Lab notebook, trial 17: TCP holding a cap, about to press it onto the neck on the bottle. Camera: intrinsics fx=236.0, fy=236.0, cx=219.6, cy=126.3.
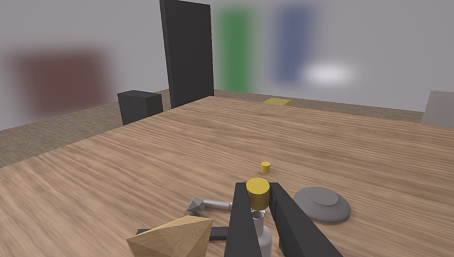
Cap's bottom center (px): (258, 202)
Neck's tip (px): (256, 214)
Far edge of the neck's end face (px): (257, 209)
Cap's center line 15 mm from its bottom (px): (257, 188)
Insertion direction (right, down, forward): [0.03, 0.94, 0.35]
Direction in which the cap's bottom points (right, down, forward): [0.10, 0.85, 0.51]
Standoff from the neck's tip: 14.9 mm
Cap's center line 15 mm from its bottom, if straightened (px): (258, 186)
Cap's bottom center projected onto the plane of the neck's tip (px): (257, 217)
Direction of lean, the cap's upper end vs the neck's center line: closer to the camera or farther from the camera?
Closer
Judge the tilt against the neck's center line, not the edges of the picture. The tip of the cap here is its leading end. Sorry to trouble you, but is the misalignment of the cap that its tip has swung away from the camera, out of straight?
Yes
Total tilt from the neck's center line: 11.0°
